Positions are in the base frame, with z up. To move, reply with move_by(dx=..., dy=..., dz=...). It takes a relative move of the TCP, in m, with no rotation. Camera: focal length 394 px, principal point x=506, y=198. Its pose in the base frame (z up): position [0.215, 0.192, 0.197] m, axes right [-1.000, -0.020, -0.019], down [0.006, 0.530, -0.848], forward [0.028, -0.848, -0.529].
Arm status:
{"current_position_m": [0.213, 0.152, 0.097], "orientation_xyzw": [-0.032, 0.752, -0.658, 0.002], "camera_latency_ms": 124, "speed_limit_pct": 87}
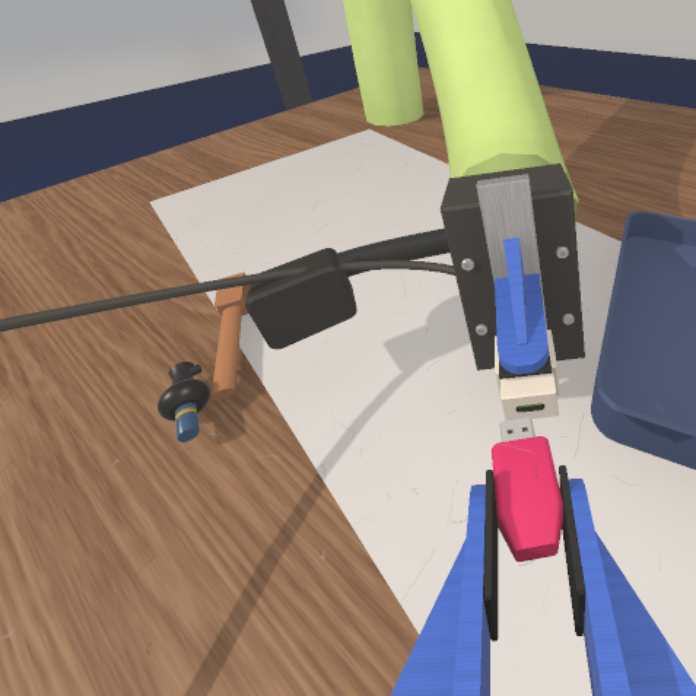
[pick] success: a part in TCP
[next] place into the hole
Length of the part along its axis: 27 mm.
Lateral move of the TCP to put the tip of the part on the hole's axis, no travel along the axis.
move_by(dx=-0.005, dy=0.001, dz=-0.010)
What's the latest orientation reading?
[-0.032, 0.752, -0.658, 0.002]
